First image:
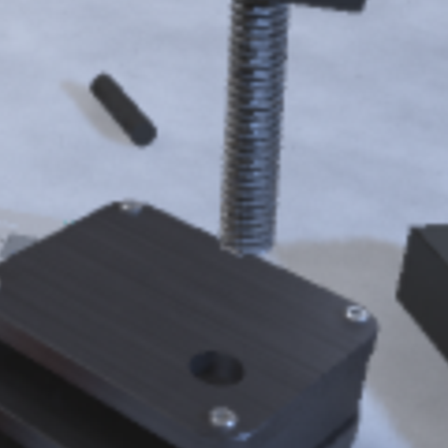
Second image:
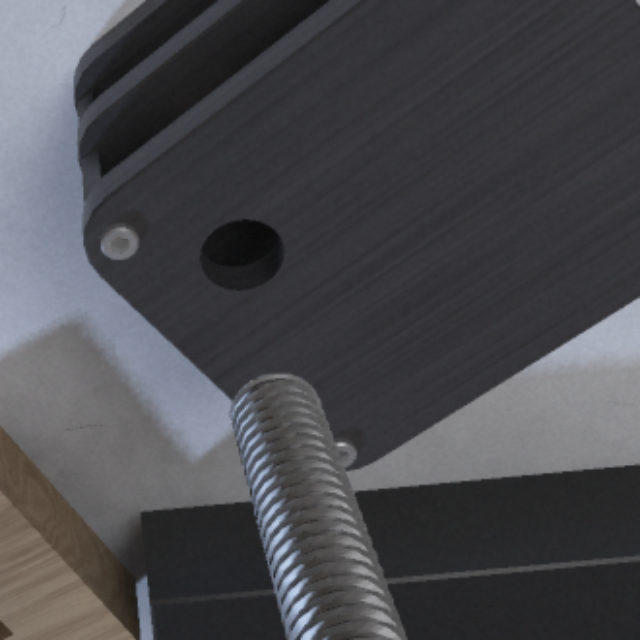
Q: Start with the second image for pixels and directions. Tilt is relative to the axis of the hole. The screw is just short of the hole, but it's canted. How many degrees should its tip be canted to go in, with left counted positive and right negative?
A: -2°

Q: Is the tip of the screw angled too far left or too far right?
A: Too far left

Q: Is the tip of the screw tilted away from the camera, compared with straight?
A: Yes

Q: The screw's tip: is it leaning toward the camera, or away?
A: away

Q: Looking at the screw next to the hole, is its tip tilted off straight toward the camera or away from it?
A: Its tip is tilted off away from the camera.

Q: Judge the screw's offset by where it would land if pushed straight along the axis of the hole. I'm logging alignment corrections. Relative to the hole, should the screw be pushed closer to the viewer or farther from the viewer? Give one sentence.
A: It should be pushed closer to the viewer.
